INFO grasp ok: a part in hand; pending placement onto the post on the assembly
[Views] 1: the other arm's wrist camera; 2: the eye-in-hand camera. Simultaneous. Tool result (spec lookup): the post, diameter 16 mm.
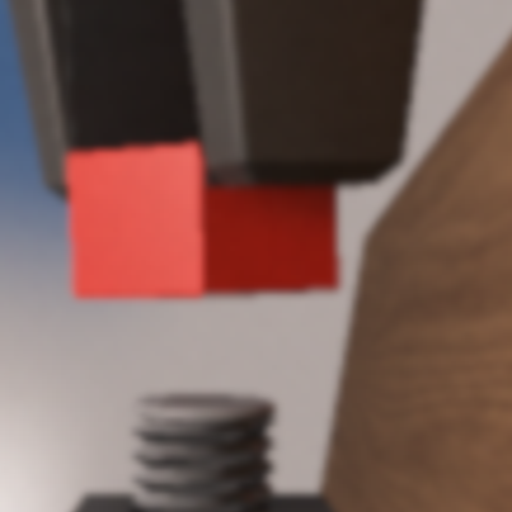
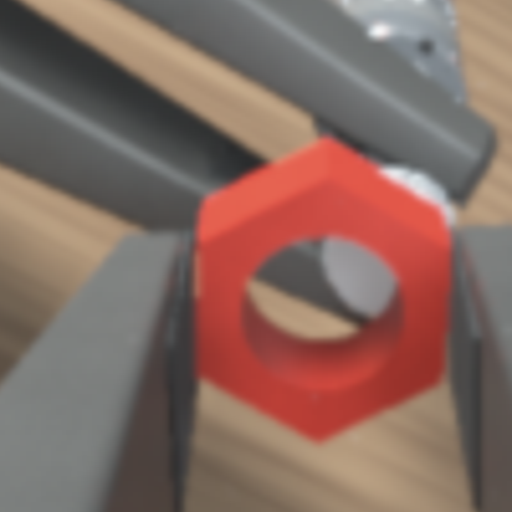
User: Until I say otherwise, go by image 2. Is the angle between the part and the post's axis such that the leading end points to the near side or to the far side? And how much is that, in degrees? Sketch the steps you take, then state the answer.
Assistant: If it were straight, the part would be seen about 22° from end-on
It's seen about 21° from end-on
Its tail end leans 22 - 21 = 1° to the near side, so its leading end points to the far side
=> far side, 1°

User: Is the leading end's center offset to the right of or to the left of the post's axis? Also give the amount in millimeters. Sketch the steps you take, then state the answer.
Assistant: Leading end at (321, 267), post at (389, 260)
Gap along the axis ≈ 11.6 mm
Pushed straight on, it lands at (324, 229)
Its miss has a component of 65.7 px left
Scale that way ≈ 8.63 px/mm
Offset = 65.7 / 8.63 = 7.6 mm
=> left, 7.6 mm

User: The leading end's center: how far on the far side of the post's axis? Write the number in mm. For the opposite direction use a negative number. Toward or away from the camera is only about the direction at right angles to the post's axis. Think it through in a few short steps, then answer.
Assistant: Image 2: leading end at (321, 267), post at (389, 260)
Image 1: leading end at (209, 293), post at (204, 400)
Let g be the gap along the axis, d the offset away from image 2's camera, and s the offset to the right in image 2
s ≈ -7.6 mm
In image 2 it looks 0.8 mm out along the axis: 0.37 g + 0.93 d + 0.05 s = 0.8
In image 1 it looks 10.7 mm out along the axis: 0.99 g + 0.05 d + 0.1 s = 10.7
Solving: g = 11.7 mm, d = -3.4 mm
=> -3.4

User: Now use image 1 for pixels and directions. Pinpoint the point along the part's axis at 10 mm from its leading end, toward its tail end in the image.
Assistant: (206, 191)

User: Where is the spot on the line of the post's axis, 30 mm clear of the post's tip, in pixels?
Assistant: (206, 109)

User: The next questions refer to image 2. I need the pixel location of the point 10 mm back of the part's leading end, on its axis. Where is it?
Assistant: (322, 301)

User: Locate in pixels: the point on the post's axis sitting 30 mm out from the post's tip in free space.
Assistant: (389, 370)

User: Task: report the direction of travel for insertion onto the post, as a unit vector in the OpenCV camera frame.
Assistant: [0.02, -0.34, 0.94]

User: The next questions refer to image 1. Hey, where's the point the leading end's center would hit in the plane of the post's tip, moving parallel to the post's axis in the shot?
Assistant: (208, 410)
